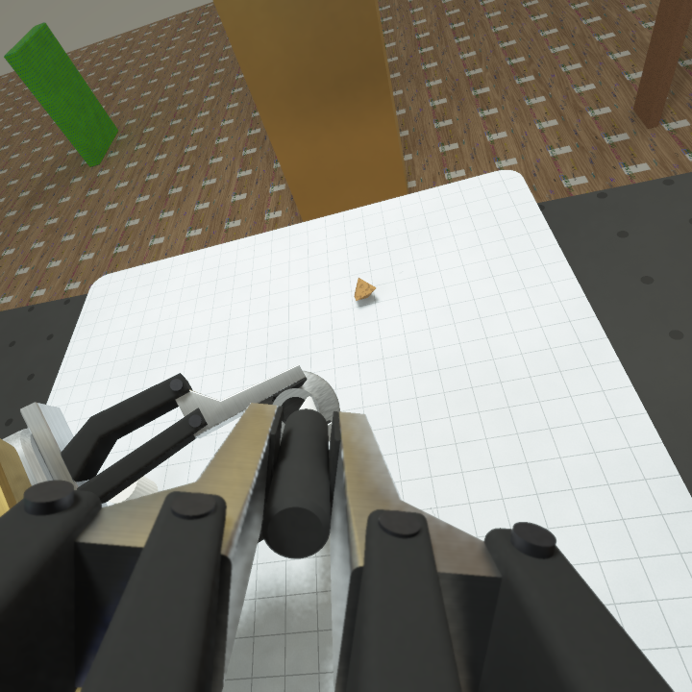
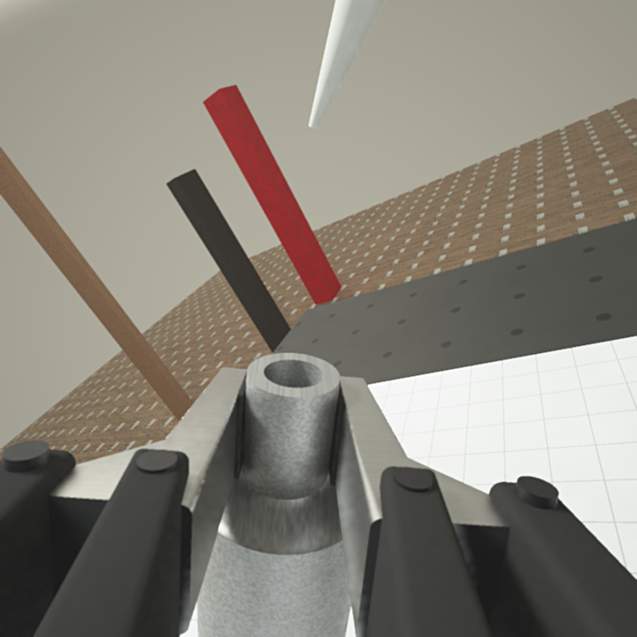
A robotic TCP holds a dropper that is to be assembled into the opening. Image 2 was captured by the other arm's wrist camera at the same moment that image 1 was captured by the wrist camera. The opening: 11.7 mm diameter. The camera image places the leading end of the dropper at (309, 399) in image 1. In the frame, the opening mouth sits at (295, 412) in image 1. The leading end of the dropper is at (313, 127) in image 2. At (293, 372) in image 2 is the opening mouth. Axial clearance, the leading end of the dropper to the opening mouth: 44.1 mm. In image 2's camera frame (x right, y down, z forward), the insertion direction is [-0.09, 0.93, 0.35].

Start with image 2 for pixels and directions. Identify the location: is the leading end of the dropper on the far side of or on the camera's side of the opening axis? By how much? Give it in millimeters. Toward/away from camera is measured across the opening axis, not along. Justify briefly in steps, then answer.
Leading end at (313, 127), opening at (293, 372)
Gap along the axis ≈ 44.1 mm
Pushed straight in, it lands at (293, 358)
Its miss has a component of 14.7 px away from the camera
Scale that way ≈ 2.22 px/mm
Offset = 14.7 / 2.22 = 6.6 mm
So: far side, 6.6 mm
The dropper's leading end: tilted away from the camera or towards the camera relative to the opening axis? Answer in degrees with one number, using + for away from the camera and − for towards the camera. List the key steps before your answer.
If it were straight, the dropper would be seen about 95° from end-on
It's seen about 84° from end-on
Its tail end leans 95 - 84 = 11° towards the camera, so its leading end points away from the camera
So: 11
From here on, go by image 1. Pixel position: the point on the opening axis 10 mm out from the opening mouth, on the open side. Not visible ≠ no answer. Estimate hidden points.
(294, 412)
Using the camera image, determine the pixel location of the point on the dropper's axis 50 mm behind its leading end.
(300, 488)
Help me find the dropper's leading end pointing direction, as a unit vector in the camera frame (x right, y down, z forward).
[-0.02, -0.20, 0.98]
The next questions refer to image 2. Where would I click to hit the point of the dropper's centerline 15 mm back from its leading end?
(349, 28)
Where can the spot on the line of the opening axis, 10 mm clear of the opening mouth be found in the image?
(297, 325)
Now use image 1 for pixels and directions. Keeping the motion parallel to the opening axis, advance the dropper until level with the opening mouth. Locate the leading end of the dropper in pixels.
(310, 403)
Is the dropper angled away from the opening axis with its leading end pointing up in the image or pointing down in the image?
up
